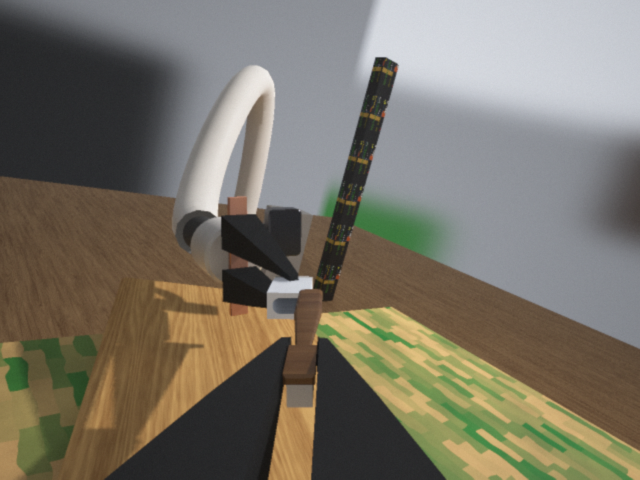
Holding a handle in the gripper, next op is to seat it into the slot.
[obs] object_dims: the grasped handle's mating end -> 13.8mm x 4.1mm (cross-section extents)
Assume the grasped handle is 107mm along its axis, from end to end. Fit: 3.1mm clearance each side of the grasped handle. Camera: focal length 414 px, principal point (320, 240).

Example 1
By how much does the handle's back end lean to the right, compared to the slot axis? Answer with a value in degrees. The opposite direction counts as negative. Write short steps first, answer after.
Leading end at (310, 291)
50 mm back along its center line: (306, 321)
If it were straight, that would be at (306, 321)
The difference has a component of 0.0 px to the right
At about 2.11 px/mm, that's 0.0 / 2.11 = 0.0 mm
Its back end leans asin(0.0 / 50) = 0° that way
Answer: 0

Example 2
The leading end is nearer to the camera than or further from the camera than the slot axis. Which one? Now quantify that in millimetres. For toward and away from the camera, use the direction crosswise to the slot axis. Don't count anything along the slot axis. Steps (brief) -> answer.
Leading end at (310, 291), slot at (288, 306)
Gap along the axis ≈ 8.1 mm
Pushed straight in, it lands at (311, 287)
Its miss has a component of 23.3 px nearer to the camera
Scale that way ≈ 1.57 px/mm
Offset = 23.3 / 1.57 = 14.8 mm
Answer: Nearer, 14.8 mm
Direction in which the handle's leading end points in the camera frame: [0.02, -0.16, 0.99]
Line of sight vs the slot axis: 19°
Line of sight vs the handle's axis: 17°
